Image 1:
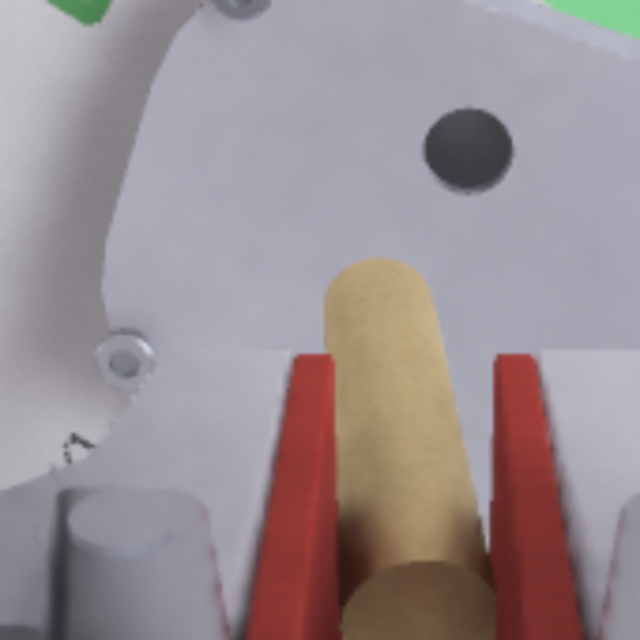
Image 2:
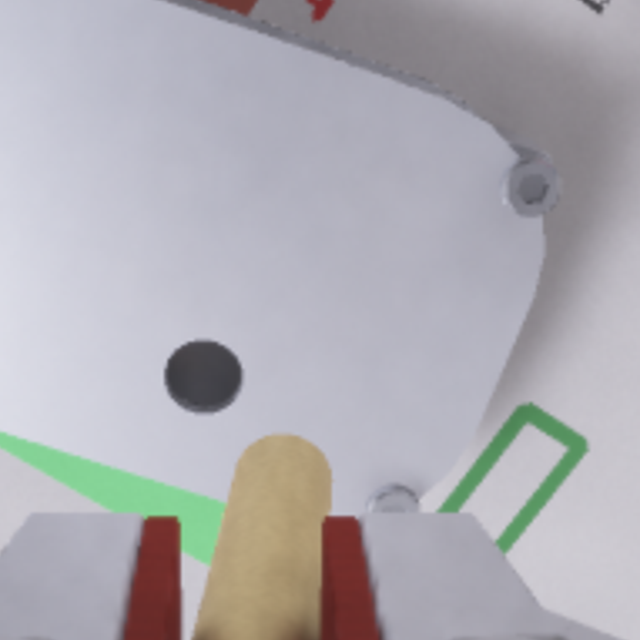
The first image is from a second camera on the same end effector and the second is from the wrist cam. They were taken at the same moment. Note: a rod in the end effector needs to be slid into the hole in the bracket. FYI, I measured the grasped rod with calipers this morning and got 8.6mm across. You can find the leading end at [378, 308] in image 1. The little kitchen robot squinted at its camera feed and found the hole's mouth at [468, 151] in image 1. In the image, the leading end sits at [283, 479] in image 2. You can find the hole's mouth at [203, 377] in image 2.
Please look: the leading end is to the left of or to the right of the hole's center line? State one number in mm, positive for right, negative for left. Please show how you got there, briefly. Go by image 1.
Leading end at [378, 308], hole at [468, 151]
Gap along the axis ≈ 33.1 mm
Pushed straight in, it lands at [386, 183]
Its miss has a component of 83.1 px left
Scale that way ≈ 10.12 px/mm
Offset = 83.1 / 10.12 = 8.2 mm
Answer: -8.2
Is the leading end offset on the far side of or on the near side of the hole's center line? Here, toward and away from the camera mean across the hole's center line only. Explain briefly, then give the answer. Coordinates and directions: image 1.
Image 1: leading end at [378, 308], hole at [468, 151]
Image 2: leading end at [283, 479], hole at [203, 377]
Let g be the gap along the axis, d the offset away from image 1's camera, and s the offset to the right in image 1
s ≈ -8.2 mm
In image 1 it looks 11.0 mm out along the axis: 0.27 g + 0.96 d + 0.1 s = 11.0
In image 2 it looks 8.2 mm out along the axis: 0.36 g - 0.92 d + 0.13 s = 8.2
Solving: g = 33.3 mm, d = 3.0 mm
Answer: Far side
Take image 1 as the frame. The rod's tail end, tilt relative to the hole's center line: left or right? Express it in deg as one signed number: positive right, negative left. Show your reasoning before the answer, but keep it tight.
Leading end at [378, 308]
30 mm back along its center line: [408, 531]
If it were straight, that would be at [366, 502]
The difference has a component of 41.2 px right
At about 17.23 px/mm, that's 41.2 / 17.23 = 2.4 mm
Its tail end leans asin(2.4 / 30) = 5° that way, so its leading end points left
Answer: 5
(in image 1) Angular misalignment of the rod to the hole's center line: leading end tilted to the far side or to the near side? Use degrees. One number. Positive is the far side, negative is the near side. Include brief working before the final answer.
If it were straight, the rod would be seen about 22° from end-on
It's seen about 26° from end-on
Its tail end leans 26 - 22 = 4° to the far side, so its leading end points to the near side
Answer: -4
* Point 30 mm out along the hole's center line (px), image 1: [482, 255]
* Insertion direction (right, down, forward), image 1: [0.00, -0.30, 0.96]
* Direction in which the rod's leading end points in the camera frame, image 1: [-0.08, -0.36, 0.93]
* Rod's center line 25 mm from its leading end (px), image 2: [261, 614]
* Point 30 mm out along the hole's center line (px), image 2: [191, 497]
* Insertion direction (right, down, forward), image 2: [0.00, -0.35, 0.94]
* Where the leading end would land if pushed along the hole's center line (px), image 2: [276, 350]
